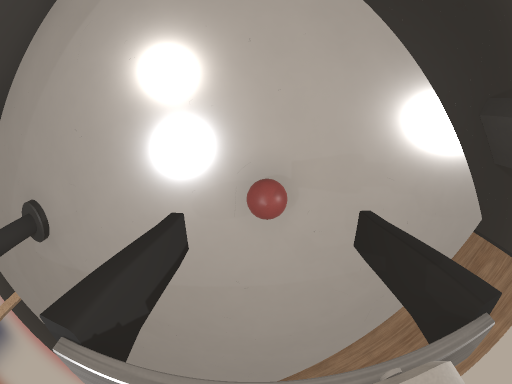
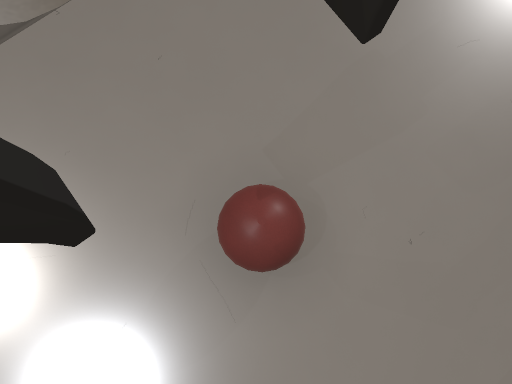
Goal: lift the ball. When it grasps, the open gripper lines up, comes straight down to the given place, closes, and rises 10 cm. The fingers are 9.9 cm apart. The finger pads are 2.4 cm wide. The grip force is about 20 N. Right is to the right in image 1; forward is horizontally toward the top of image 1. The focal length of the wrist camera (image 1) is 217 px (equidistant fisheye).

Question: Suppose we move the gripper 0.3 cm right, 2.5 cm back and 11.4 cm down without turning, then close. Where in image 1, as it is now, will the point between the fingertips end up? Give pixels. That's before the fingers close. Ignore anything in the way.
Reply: [267, 205]

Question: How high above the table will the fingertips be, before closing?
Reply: 4.2 cm

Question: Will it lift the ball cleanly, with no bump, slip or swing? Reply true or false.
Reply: false
